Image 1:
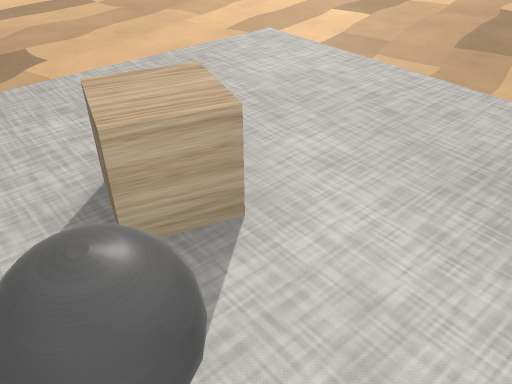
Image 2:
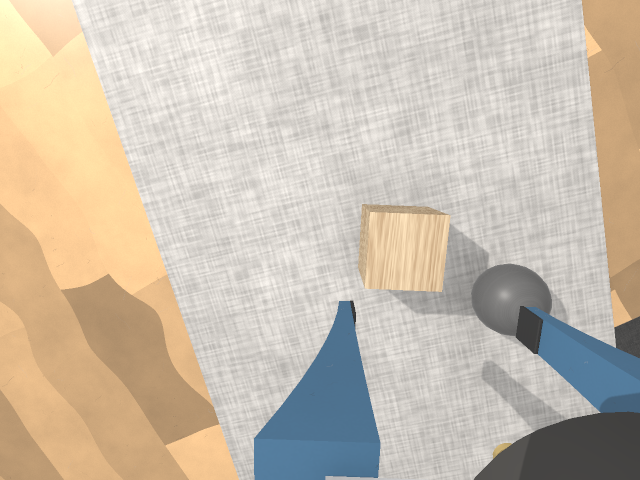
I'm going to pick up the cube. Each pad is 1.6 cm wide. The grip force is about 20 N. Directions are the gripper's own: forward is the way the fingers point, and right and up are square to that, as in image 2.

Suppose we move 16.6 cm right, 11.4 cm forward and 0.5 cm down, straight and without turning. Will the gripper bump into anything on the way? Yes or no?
Yes

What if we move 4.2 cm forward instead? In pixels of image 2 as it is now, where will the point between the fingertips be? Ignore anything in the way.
(412, 288)

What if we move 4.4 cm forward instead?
(412, 287)
